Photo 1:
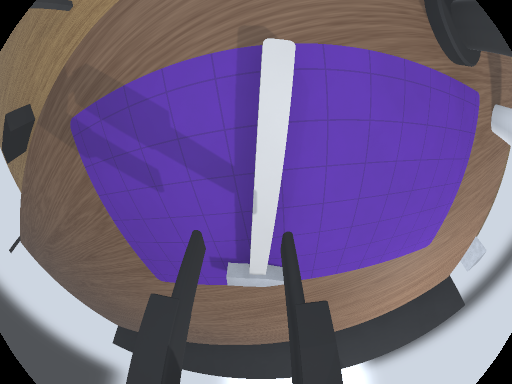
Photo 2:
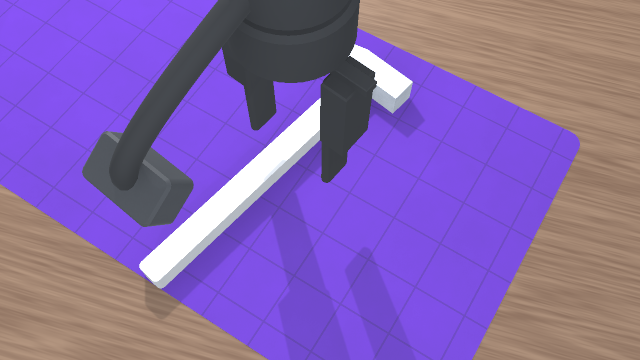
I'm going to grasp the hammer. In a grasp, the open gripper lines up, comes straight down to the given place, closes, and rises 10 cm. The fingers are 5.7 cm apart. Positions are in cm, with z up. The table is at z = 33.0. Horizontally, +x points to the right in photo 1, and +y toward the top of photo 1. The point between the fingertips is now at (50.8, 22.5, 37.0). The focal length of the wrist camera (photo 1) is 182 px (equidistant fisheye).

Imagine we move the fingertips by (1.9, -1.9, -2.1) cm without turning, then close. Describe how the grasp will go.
The fingers miss it, and close on air.

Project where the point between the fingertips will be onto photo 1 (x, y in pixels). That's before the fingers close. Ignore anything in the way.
(266, 237)
